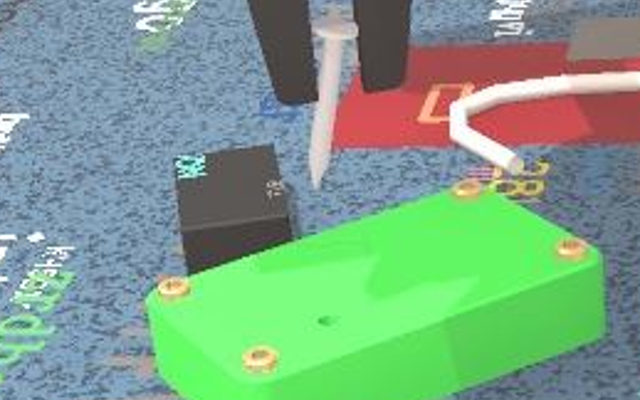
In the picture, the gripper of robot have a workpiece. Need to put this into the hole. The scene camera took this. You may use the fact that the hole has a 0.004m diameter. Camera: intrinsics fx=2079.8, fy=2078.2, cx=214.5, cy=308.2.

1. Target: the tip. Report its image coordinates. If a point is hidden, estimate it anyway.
(315, 188)

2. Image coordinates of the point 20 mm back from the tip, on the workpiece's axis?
(328, 82)

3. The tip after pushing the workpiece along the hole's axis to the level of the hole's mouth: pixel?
(331, 324)

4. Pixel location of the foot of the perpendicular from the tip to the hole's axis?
(312, 185)

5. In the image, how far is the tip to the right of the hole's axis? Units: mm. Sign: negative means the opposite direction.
0.4

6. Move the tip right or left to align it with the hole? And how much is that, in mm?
0.4 mm left

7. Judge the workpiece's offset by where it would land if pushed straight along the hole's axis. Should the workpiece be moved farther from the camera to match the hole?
Yes

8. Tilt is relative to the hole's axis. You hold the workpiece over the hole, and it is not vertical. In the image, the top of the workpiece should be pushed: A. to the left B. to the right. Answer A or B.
A

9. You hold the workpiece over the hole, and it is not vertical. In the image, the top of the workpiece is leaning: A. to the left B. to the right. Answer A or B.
B
